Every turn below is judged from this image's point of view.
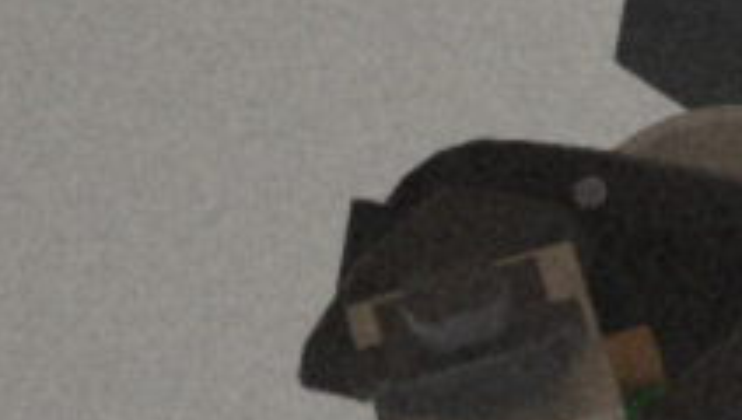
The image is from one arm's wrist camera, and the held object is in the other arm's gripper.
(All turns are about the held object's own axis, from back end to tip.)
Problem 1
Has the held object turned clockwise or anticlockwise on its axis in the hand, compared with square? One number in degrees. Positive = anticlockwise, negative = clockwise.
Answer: 31

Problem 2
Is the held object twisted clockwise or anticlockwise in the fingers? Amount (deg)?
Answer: 31 deg anticlockwise
